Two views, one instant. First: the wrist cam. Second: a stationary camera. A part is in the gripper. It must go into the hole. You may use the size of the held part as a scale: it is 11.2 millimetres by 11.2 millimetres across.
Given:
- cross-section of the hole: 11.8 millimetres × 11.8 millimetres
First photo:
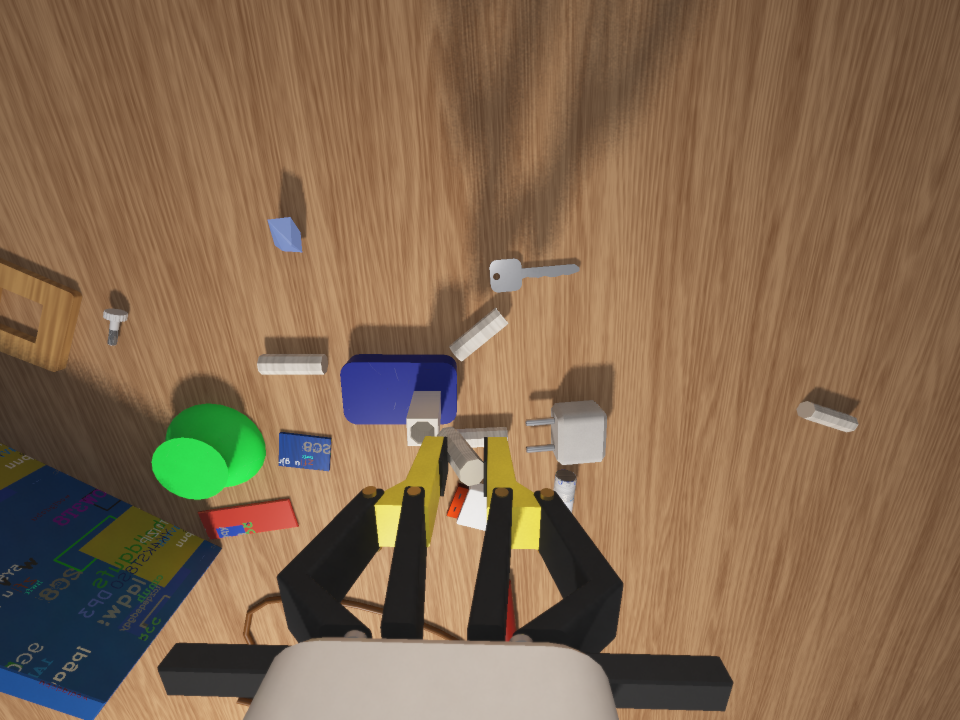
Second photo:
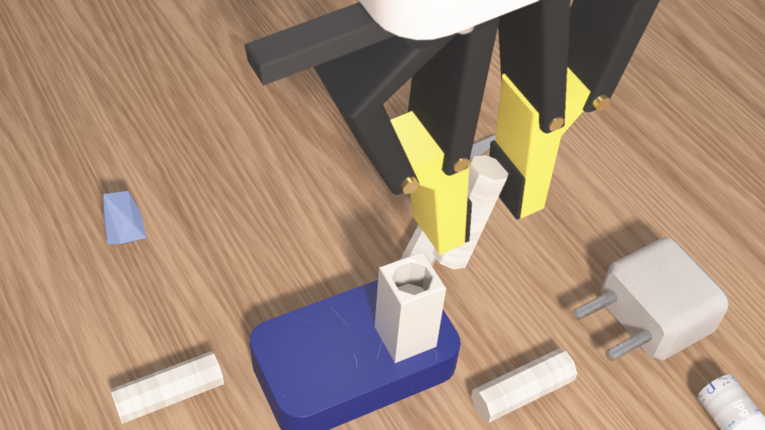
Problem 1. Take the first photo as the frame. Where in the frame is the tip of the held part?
(447,437)

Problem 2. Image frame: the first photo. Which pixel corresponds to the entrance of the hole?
(422,432)

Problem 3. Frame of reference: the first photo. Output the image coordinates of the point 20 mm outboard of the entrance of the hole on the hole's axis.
(418,454)

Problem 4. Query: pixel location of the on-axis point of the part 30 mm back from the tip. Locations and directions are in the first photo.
(468,466)

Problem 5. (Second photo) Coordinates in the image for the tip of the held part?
(450,256)

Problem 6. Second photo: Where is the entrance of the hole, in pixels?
(412,277)

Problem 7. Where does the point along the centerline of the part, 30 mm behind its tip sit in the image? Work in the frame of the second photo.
(483,181)

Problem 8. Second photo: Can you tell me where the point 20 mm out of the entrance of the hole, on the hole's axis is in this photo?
(417,237)

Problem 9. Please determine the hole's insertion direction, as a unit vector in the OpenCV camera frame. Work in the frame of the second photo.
[-0.05, 0.63, 0.77]

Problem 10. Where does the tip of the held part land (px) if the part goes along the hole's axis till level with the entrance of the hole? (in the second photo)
(448,264)

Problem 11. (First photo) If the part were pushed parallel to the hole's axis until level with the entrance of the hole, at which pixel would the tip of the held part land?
(448,433)

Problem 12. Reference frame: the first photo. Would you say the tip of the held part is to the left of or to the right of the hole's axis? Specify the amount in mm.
Right, 12.7 mm

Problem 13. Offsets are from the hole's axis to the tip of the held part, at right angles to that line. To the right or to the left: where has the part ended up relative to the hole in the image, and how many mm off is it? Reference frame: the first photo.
To the right, 12.7 mm

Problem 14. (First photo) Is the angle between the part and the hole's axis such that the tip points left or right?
Left

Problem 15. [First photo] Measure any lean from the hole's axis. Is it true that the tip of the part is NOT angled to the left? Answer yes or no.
no

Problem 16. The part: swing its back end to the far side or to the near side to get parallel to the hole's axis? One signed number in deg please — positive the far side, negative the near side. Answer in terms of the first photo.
7

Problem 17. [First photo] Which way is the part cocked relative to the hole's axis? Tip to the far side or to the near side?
Far side
